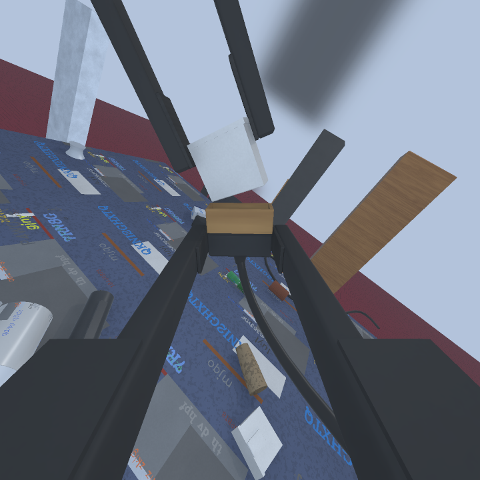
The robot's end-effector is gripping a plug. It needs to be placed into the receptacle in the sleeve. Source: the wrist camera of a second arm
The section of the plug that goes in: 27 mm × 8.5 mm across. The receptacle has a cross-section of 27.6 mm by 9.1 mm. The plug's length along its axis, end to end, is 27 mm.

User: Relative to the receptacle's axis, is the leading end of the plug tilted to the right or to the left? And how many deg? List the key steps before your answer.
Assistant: Leading end at x=239, y=191
20 mm back along its center line: x=222, y=148
If it were straight, that would be at x=239, y=144
The difference has a component of 16.8 px to the left
At about 2.32 px/mm, that's 16.8 / 2.32 = 7.2 mm
Its back end leans asin(7.2 / 20) = 21° that way, so its leading end points to the right
=> 21° right
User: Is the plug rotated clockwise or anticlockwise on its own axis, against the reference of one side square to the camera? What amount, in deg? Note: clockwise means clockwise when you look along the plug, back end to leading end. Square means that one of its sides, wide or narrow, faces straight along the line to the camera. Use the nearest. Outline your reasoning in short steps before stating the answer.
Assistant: Across its leading end, its midline runs from x=215, y=199 to x=266, y=183
Square to the camera, that would run from x=213, y=202 to x=266, y=180
So it's rolled about 24° clockwise
=> 24° clockwise
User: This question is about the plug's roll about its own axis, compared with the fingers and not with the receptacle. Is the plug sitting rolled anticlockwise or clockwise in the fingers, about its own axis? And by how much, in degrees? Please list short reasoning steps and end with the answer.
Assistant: Across its leading end, its midline runs from x=215, y=199 to x=266, y=183
Square in the fingers, that would run from x=213, y=201 to x=267, y=181
So it's rolled about 18° clockwise
=> 18° clockwise
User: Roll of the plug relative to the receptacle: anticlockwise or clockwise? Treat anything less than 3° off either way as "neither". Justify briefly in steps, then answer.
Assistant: Across its leading end, its midline runs from x=215, y=199 to x=266, y=183
Matched to the receptacle, that would run from x=213, y=201 to x=267, y=181
So it's rolled about 18° clockwise
=> clockwise
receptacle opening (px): x=239, y=205
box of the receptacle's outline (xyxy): [209, 203, 270, 208]
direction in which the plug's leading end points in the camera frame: [0.36, 0.85, 0.38]
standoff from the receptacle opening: 6.4 mm
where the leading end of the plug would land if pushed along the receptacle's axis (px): x=239, y=205
